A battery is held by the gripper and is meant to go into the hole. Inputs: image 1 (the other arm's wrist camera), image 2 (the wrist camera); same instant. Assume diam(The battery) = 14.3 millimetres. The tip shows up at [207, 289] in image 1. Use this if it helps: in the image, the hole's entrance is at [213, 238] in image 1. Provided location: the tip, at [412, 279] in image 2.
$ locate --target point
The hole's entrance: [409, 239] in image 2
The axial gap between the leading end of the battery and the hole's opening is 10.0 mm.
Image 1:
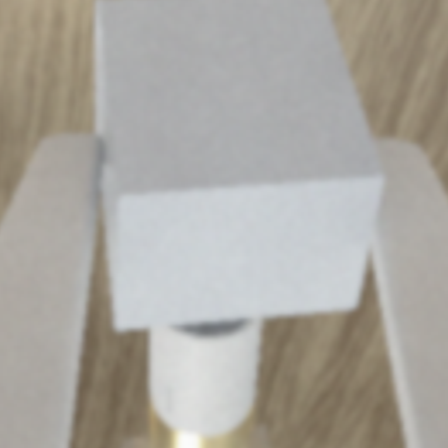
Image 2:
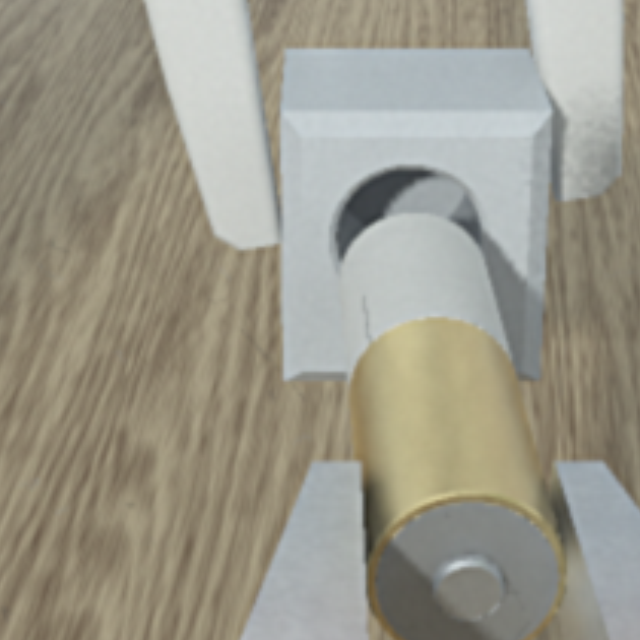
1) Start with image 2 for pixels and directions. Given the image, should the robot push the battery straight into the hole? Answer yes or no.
Yes. It's lined up and straight, so slide it straight in.
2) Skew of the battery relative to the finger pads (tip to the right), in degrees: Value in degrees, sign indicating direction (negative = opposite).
-2
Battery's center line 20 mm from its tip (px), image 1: [203, 377]
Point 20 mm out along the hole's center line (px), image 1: [203, 336]
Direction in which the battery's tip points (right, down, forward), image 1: [0.04, -0.78, -0.63]
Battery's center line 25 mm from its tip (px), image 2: [435, 406]
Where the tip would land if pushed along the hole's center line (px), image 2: [408, 239]
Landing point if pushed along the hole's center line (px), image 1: [212, 238]
